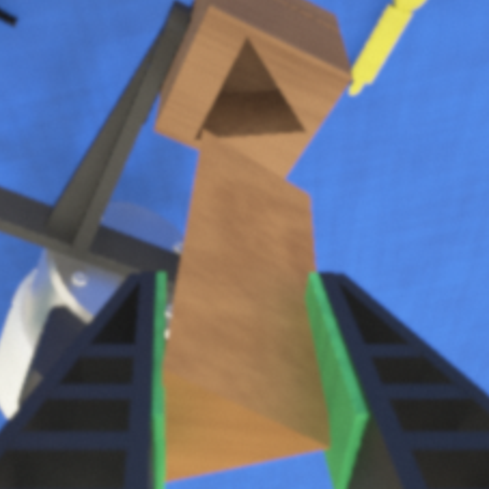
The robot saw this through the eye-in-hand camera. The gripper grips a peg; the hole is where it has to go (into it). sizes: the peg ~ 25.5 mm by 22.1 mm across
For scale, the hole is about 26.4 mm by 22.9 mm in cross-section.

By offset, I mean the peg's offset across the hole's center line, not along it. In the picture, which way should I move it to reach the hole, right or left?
right
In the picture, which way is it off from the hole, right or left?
left
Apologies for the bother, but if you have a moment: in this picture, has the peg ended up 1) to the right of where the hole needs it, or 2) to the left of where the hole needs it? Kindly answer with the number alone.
2
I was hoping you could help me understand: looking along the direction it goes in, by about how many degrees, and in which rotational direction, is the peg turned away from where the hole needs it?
23° counterclockwise
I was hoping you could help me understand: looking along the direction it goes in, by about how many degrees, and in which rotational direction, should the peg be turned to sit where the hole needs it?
23° clockwise
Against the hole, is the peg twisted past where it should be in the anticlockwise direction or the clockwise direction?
anticlockwise
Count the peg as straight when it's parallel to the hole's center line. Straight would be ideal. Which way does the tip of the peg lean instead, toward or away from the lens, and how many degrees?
Away from the lens, 3°
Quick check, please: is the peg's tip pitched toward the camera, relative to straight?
No
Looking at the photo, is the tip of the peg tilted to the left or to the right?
To the right.
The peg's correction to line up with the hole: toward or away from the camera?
Toward
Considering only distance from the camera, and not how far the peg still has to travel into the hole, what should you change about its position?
Move it closer to the camera
